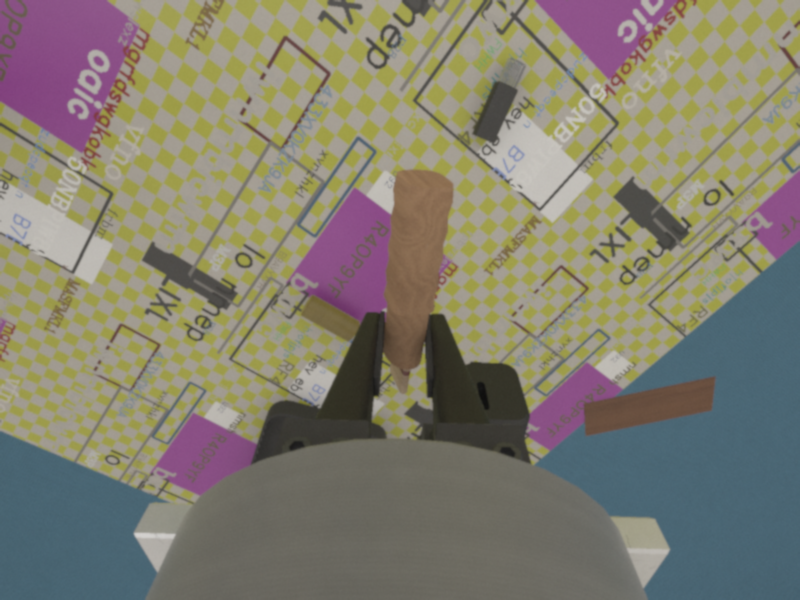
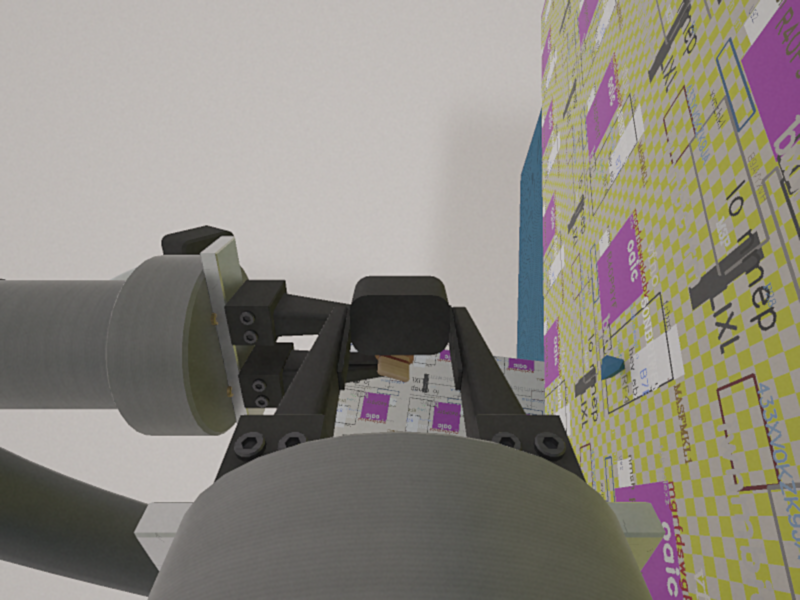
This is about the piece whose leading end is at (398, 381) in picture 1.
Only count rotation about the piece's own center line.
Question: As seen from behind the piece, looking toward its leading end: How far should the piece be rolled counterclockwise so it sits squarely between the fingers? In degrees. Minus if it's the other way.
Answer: -20.8
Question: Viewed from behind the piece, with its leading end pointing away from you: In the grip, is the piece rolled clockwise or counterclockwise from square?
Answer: Counterclockwise
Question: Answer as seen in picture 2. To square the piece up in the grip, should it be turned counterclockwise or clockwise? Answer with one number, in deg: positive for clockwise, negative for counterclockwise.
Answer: -20.8
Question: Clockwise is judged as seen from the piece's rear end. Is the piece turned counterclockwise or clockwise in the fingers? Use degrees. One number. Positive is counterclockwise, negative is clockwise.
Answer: 20.8
